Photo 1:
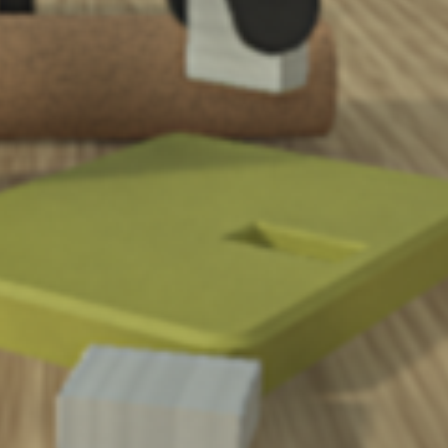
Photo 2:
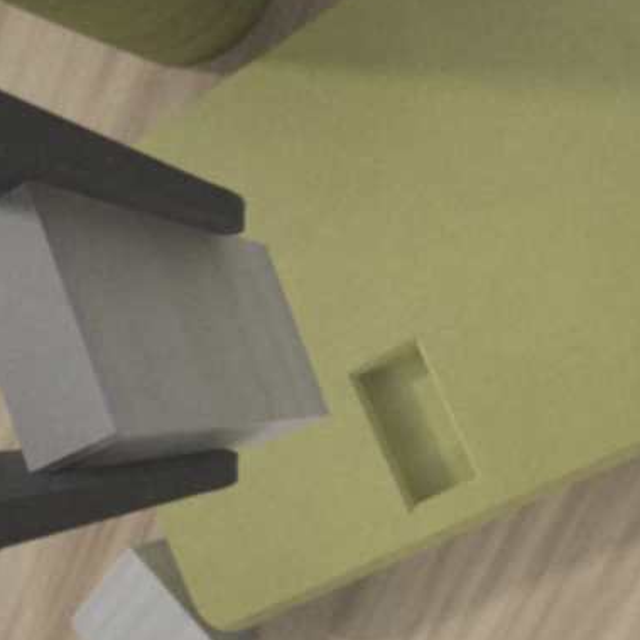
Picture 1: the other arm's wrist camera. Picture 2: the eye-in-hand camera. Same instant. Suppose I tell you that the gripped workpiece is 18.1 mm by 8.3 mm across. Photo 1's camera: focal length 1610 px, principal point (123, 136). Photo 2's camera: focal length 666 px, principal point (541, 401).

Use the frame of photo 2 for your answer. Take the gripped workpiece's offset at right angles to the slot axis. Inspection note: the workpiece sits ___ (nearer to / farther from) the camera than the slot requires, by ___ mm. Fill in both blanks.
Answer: Farther from, 3.7 mm
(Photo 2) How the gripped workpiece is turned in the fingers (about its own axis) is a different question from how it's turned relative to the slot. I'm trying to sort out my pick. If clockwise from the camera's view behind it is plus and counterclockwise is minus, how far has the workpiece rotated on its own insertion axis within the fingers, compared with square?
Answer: -25.1°
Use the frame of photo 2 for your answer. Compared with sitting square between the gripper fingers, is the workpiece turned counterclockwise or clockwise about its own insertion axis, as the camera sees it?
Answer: Counterclockwise
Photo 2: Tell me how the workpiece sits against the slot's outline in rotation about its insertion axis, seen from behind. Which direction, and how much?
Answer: Clockwise, 3.2 degrees
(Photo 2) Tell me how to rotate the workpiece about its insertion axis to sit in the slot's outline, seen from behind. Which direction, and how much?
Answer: Counterclockwise, 3.2 degrees
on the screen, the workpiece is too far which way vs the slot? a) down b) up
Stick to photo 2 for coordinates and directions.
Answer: b
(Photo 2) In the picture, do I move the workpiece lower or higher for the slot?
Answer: Move it lower in the picture.
